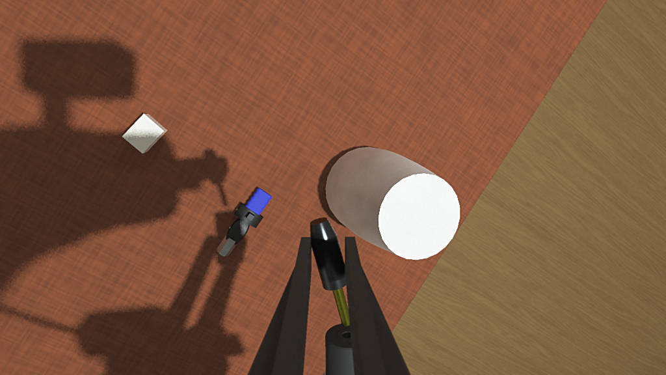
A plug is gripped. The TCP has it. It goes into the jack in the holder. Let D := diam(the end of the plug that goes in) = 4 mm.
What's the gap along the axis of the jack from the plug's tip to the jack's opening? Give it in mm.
4.0 mm

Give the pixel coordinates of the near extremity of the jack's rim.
(347, 338)

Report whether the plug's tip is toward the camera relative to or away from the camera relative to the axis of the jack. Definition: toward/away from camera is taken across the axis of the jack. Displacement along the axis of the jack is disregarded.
Away

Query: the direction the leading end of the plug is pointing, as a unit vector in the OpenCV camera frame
[0.25, 0.94, 0.24]

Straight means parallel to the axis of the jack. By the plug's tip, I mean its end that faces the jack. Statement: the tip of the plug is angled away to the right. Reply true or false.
true

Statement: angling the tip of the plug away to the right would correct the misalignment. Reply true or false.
false

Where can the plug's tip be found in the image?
(347, 324)

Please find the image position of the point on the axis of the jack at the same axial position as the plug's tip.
(347, 325)

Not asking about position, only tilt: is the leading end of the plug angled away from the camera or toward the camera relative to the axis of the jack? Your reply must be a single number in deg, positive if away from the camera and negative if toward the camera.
1

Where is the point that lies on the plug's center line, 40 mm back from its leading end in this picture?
(321, 230)

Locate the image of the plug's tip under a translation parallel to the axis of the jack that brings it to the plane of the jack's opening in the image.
(347, 333)

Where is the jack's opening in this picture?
(347, 334)

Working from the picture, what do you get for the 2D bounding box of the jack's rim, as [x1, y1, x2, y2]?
[341, 331, 353, 338]
